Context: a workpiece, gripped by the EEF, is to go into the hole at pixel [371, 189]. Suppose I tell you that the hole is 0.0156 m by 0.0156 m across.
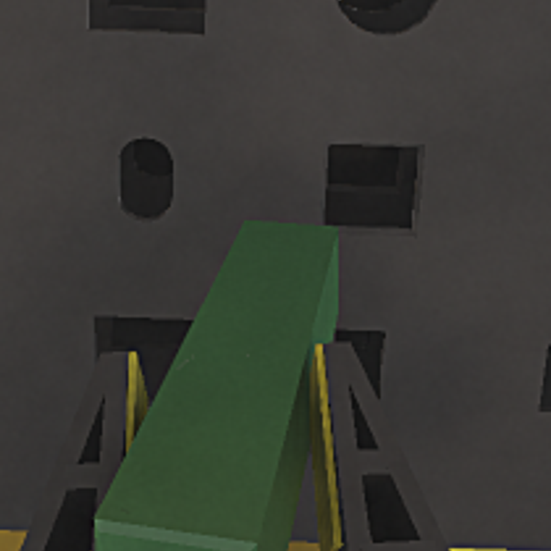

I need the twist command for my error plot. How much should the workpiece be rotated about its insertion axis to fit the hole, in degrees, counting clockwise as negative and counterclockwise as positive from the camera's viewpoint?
-3°
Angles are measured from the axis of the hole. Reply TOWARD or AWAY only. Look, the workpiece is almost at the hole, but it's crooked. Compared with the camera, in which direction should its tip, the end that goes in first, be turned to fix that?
TOWARD
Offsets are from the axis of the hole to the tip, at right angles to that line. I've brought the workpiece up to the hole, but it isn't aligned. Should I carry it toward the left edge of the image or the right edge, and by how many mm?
The right edge, 15.1 mm
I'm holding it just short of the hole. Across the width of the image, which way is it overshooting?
To the left.
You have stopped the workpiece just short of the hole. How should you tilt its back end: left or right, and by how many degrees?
Right, 11°
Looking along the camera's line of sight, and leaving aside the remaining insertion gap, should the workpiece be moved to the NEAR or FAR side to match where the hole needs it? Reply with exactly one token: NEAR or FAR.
NEAR
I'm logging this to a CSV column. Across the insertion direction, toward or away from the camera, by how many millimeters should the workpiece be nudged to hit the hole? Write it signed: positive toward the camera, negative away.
4.3
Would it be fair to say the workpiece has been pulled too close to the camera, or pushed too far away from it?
pushed
